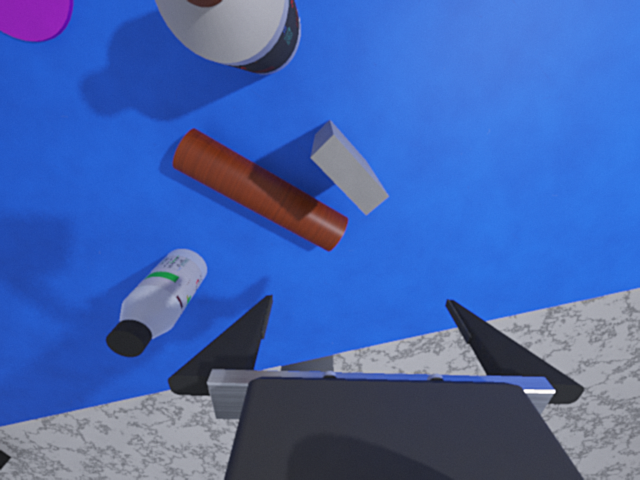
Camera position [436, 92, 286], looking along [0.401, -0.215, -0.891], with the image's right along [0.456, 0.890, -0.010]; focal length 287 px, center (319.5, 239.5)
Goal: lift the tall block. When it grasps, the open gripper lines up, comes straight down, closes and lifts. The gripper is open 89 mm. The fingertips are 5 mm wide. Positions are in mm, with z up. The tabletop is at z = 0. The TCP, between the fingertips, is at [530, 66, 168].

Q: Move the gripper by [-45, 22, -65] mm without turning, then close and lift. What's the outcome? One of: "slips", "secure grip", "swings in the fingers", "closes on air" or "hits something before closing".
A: secure grip

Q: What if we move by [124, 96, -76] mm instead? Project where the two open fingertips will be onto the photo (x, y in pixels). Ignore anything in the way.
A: [458, 305] and [562, 307]

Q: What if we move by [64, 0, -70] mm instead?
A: [327, 300] and [435, 302]

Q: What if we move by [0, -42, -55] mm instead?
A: [234, 270] and [358, 273]

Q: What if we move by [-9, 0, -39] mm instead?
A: [275, 248] and [418, 252]

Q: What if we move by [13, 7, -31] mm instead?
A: [301, 276] and [443, 280]

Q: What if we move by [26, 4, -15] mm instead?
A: [305, 310] and [454, 314]

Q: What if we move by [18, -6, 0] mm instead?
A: [280, 325] and [443, 329]
